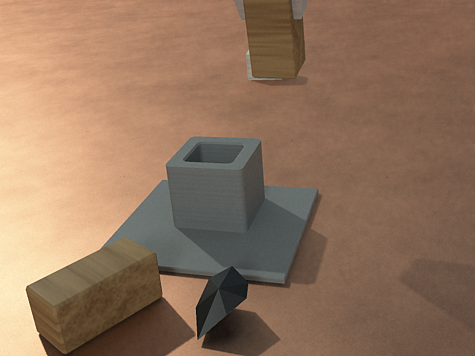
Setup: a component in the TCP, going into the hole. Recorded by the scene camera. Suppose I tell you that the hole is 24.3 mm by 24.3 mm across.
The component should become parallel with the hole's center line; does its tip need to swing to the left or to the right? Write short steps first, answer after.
Tip at (279, 69)
30 mm back along its center line: (273, 10)
If it were straight, that would be at (276, 7)
The difference has a component of 3.2 px to the left
At about 2.11 px/mm, that's 3.2 / 2.11 = 1.5 mm
Its rear end leans asin(1.5 / 30) = 3° that way, so its tip points to the right
Answer: left
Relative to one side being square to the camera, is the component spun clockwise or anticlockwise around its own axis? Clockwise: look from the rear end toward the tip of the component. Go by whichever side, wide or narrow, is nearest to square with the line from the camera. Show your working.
Across its tip, its midline runs from (260, 68) to (299, 69)
Square to the camera, that would run from (259, 71) to (299, 66)
So it's rolled about 18° clockwise
Answer: clockwise
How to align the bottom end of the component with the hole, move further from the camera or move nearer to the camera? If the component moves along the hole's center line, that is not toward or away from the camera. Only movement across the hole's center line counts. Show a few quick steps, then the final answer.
Tip at (279, 69), hole at (214, 151)
Gap along the axis ≈ 34.0 mm
Pushed straight in, it lands at (282, 132)
Its miss has a component of 13.9 px further from the camera
Scale that way ≈ 0.73 px/mm
Offset = 13.9 / 0.73 = 19.0 mm
Answer: nearer
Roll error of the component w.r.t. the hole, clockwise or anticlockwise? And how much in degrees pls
clockwise, 3°
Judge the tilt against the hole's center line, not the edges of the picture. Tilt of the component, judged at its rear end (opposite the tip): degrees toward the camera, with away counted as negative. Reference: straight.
10°
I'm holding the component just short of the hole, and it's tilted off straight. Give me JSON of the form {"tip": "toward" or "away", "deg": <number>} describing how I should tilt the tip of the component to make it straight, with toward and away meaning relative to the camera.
{"tip": "toward", "deg": 10}
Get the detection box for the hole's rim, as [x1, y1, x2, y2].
[183, 141, 244, 162]
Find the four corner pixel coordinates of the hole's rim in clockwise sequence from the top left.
(200, 141), (244, 143), (231, 162), (183, 160)
